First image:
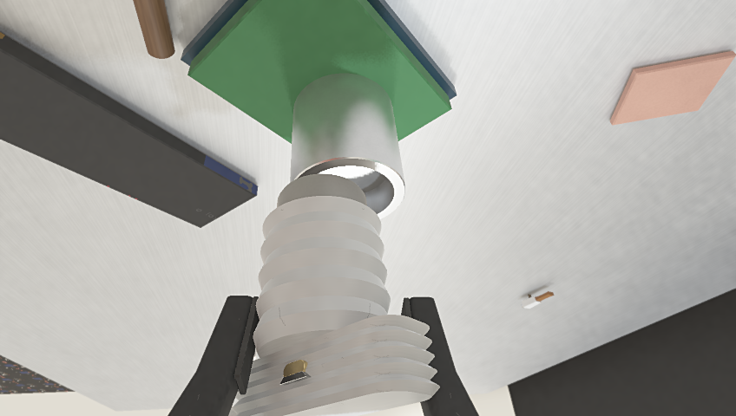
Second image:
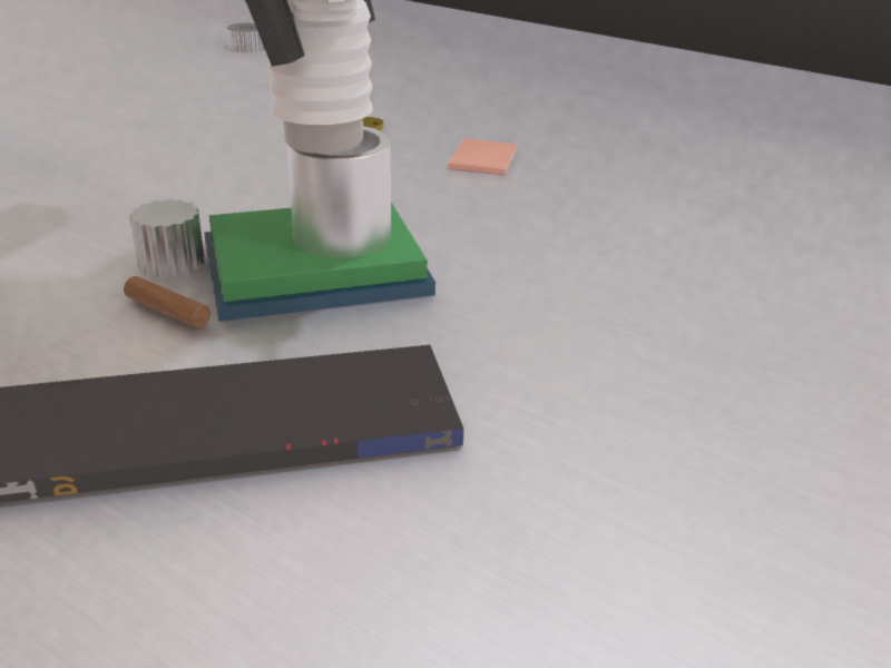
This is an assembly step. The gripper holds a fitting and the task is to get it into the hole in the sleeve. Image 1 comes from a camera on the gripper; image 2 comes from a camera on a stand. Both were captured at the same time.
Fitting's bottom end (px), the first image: (322, 201)
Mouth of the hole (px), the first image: (348, 196)
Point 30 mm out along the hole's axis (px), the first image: (352, 277)
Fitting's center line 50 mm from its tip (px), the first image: (325, 354)
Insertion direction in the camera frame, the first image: [-0.07, -0.82, 0.56]
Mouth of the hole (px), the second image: (339, 140)
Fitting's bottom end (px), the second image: (324, 140)
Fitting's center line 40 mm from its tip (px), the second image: (318, 31)
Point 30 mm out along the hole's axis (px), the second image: (336, 62)
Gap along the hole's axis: 2.4 mm
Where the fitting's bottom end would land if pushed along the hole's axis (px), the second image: (324, 147)
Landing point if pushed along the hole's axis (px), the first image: (322, 195)

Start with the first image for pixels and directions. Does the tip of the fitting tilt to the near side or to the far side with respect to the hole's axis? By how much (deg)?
Far side, 1 degree

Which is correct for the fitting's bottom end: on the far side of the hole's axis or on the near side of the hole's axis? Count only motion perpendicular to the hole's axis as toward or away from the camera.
Near side

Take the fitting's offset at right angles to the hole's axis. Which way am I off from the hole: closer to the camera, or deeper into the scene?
Closer to the camera.

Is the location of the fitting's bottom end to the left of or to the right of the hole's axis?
Left
